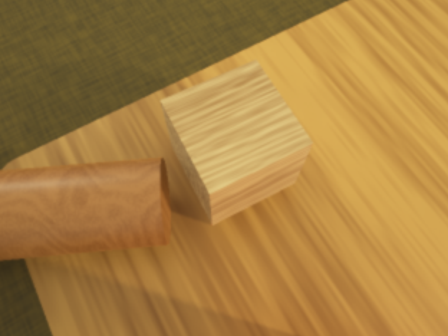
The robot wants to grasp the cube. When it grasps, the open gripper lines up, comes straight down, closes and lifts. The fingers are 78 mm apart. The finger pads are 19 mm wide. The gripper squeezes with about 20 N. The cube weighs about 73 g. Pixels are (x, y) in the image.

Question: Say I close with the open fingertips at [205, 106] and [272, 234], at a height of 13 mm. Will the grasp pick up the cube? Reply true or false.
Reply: true
